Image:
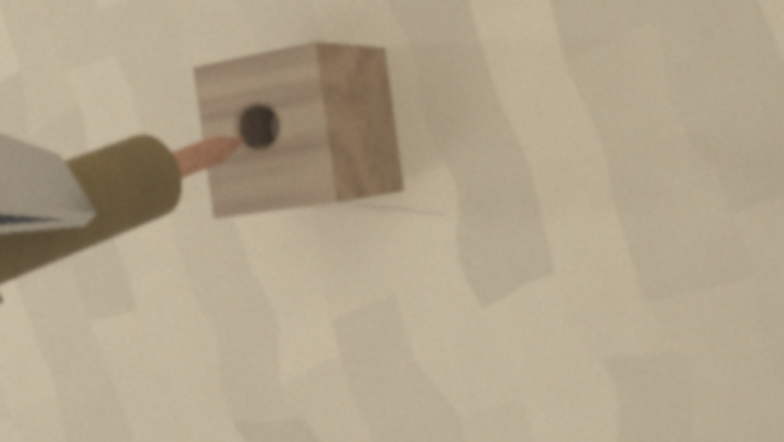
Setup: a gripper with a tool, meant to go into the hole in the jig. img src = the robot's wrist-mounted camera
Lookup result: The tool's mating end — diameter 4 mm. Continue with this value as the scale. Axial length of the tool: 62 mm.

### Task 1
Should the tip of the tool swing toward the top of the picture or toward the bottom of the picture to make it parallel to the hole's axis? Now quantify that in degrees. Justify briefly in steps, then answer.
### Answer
Tip at (243,139)
30 mm back along its center line: (100,194)
If it were straight, that would be at (143,145)
The difference has a component of 48.4 px toward the bottom of the picture
At about 7.69 px/mm, that's 48.4 / 7.69 = 6.3 mm
Its rear end leans asin(6.3 / 30) = 12° that way, so its tip points toward the top of the picture
=> 12 degrees down
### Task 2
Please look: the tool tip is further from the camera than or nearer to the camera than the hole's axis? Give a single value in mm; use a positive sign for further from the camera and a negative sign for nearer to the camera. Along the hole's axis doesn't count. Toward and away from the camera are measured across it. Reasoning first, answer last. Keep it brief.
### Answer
Tip at (243,139), hole at (257,127)
Gap along the axis ≈ 7.8 mm
Pushed straight in, it lands at (265,138)
Its miss has a component of 7.8 px nearer to the camera
Scale that way ≈ 6.24 px/mm
Offset = 7.8 / 6.24 = 1.2 mm
=> -1.2
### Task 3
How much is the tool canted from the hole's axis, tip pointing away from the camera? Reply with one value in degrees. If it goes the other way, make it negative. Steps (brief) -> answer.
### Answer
If it were straight, the tool would be seen about 25° from end-on
It's seen about 41° from end-on
Its rear end leans 41 - 25 = 16° further from the camera, so its tip points nearer to the camera
=> -16
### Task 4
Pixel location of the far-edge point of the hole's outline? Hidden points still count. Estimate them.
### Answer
(236,128)
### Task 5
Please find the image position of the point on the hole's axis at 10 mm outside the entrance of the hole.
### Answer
(228,128)
